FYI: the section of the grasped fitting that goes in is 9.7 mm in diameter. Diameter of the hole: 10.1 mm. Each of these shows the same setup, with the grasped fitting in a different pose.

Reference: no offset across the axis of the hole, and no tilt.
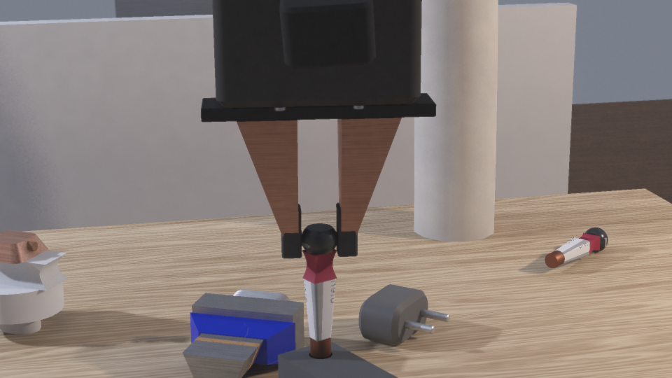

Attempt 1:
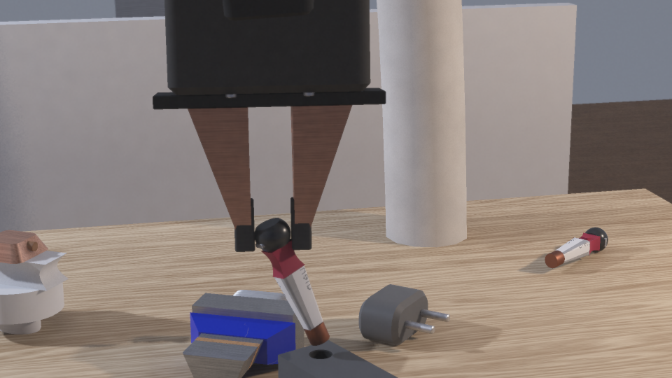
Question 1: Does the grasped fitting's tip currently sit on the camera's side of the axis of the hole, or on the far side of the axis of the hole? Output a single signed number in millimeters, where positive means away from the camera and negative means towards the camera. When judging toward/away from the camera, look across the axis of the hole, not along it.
0.0
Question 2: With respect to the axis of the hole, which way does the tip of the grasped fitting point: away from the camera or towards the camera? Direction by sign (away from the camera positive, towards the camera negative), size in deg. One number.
2
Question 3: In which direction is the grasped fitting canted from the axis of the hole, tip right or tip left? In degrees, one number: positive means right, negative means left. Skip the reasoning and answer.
22

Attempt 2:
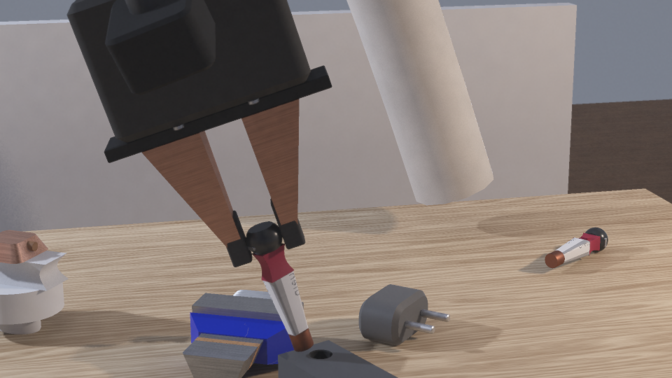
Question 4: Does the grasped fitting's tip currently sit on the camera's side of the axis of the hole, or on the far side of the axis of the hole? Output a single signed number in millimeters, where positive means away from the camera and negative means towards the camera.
-0.6
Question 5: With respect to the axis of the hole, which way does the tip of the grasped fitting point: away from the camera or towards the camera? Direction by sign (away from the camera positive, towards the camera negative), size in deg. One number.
1
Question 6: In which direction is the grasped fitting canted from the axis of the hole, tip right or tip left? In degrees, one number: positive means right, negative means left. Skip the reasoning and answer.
18

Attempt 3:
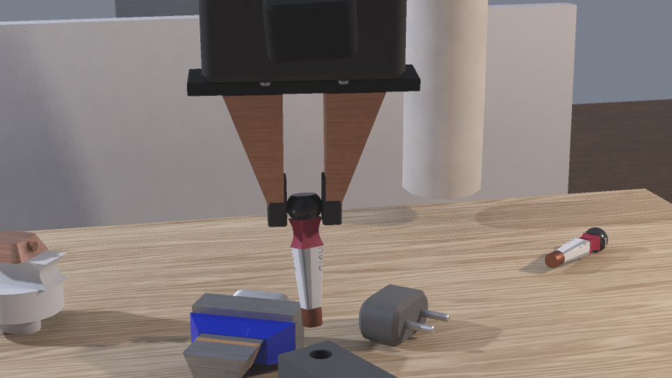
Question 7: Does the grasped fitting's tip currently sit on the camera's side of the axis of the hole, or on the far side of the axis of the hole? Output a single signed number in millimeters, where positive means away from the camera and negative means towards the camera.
6.6
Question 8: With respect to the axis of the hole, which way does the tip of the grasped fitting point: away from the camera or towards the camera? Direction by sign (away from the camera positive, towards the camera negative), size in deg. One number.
-8
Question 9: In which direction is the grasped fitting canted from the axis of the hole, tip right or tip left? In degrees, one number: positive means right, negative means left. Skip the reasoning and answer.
3

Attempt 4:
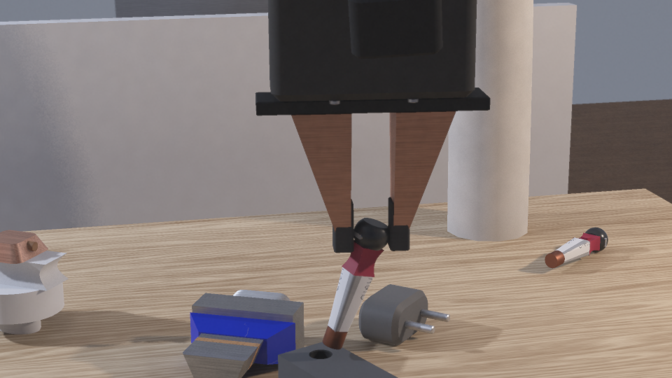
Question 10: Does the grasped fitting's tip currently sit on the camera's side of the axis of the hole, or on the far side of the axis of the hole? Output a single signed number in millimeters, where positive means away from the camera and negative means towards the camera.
-0.9
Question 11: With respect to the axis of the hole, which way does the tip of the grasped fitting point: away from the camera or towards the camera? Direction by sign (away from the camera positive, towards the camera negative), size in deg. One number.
-2
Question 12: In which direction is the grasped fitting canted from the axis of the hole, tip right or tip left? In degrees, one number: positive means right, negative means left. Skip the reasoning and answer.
-19

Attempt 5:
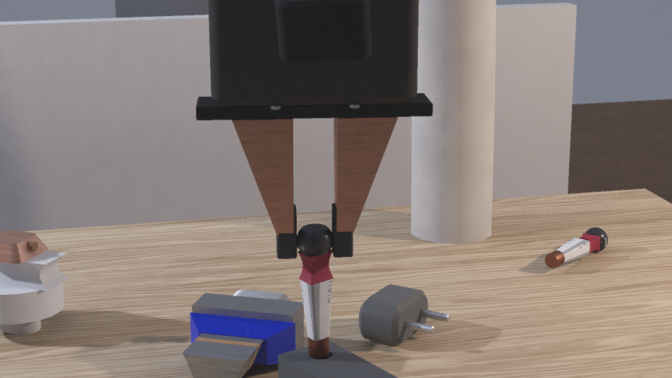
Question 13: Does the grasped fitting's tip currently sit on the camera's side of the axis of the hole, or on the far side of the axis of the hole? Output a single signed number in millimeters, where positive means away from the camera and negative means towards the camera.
-1.3
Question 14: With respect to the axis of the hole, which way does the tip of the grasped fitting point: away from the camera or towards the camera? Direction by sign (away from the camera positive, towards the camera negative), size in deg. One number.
3
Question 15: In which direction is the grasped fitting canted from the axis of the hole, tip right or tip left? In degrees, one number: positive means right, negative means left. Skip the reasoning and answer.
1

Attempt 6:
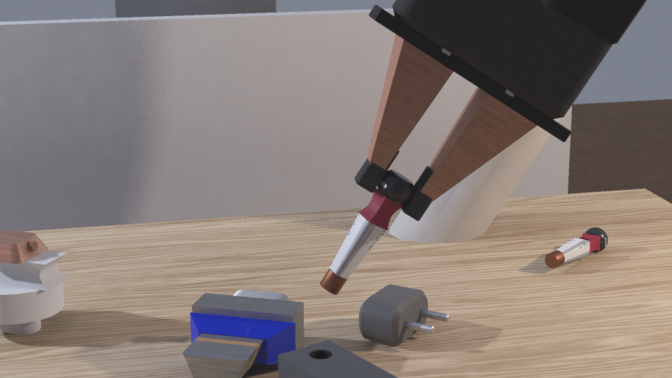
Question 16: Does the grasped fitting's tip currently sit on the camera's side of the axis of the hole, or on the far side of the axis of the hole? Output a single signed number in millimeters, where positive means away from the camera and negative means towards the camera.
0.3
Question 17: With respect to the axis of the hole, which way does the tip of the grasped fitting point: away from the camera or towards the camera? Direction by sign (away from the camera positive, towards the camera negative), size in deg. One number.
-5
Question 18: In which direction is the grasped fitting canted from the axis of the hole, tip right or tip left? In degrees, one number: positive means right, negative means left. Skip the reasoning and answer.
-33

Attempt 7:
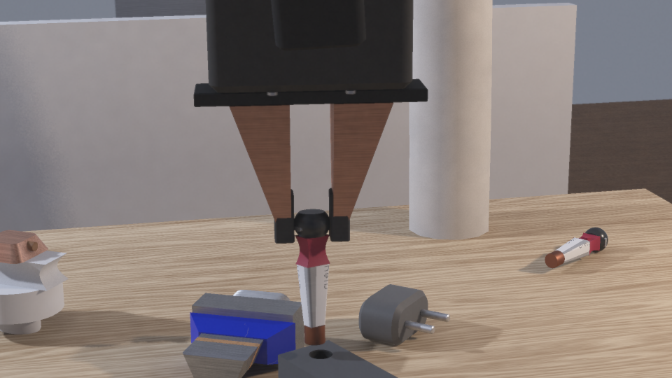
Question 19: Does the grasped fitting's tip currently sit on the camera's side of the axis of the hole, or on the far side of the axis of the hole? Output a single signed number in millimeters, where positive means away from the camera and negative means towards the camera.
-0.2
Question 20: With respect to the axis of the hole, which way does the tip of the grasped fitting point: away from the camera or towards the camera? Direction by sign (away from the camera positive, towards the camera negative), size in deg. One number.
-5
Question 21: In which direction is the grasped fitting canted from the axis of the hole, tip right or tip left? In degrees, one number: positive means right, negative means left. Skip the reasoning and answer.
1
